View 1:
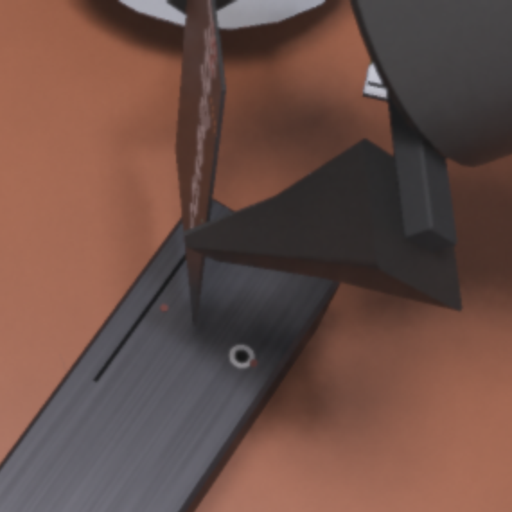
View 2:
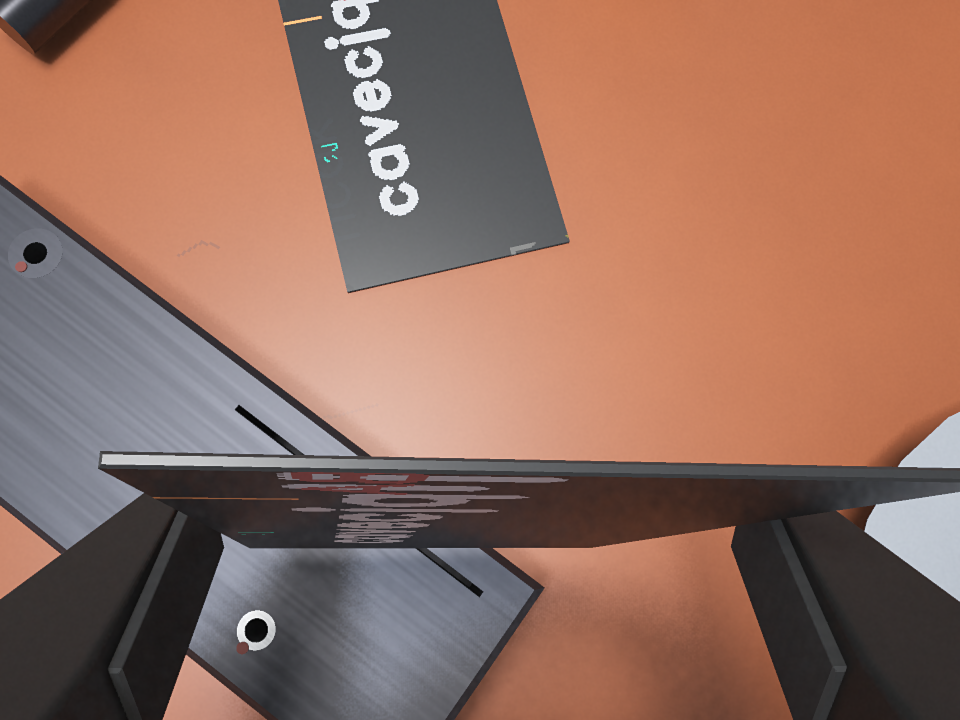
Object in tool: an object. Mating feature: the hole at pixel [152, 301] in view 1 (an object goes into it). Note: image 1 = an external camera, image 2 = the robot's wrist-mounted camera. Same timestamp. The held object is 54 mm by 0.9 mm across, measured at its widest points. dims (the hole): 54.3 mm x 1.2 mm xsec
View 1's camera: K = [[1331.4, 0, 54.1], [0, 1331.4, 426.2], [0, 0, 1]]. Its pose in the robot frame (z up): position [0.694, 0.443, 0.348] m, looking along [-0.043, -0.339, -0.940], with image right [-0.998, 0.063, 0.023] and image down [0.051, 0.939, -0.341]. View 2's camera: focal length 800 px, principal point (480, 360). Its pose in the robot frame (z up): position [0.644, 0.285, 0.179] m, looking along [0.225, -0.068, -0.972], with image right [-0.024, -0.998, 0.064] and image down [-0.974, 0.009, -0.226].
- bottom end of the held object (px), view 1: (185, 235)
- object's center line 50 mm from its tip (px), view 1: (198, 103)
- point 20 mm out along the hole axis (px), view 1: (160, 266)
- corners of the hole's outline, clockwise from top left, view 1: (204, 226), (208, 229), (99, 379), (95, 377)
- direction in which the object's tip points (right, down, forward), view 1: [0.03, 0.45, 0.89]
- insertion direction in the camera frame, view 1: [-0.02, 0.34, 0.94]
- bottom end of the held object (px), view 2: (426, 545)
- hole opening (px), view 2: (357, 499)
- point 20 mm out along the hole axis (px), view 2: (345, 491)
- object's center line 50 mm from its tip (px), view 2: (486, 519)
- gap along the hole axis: 12.9 mm
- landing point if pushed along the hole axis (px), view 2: (426, 545)
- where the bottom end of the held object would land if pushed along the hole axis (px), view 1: (179, 258)
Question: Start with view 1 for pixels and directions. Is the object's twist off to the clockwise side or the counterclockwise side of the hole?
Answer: counterclockwise
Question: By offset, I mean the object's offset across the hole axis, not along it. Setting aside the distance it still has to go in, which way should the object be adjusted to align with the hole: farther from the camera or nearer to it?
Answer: Nearer
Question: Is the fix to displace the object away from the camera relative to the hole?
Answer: No
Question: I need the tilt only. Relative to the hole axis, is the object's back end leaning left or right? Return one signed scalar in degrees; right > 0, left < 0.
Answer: -5
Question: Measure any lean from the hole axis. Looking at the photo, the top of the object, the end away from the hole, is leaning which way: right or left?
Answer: left
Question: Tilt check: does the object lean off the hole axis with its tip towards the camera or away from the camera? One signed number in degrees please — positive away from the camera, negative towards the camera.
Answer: -6
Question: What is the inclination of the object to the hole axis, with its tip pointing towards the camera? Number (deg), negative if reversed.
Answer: 6
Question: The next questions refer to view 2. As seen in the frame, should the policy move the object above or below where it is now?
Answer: Above
